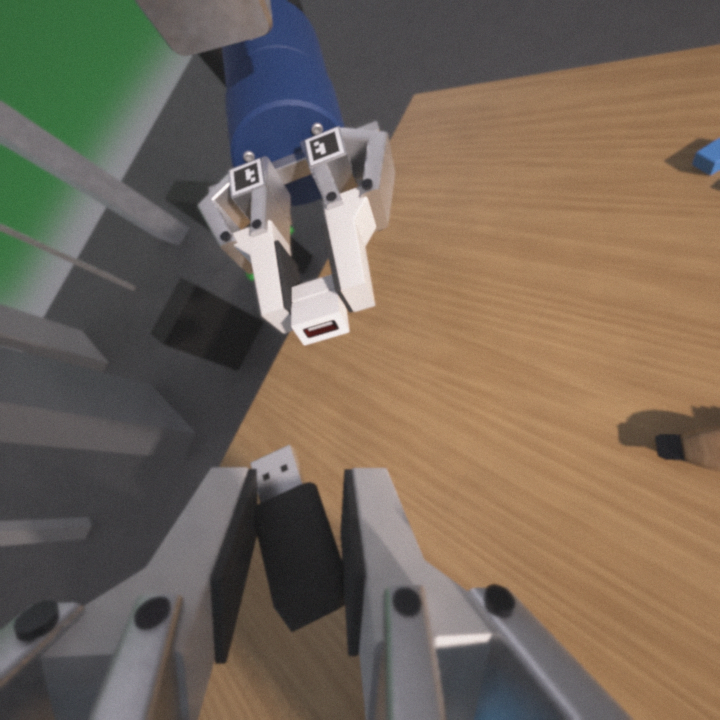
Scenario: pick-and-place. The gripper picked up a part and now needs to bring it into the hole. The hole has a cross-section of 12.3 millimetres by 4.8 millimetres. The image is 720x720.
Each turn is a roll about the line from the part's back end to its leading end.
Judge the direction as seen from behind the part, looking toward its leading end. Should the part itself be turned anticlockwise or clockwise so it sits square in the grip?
Clockwise

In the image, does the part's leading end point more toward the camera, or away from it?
Away
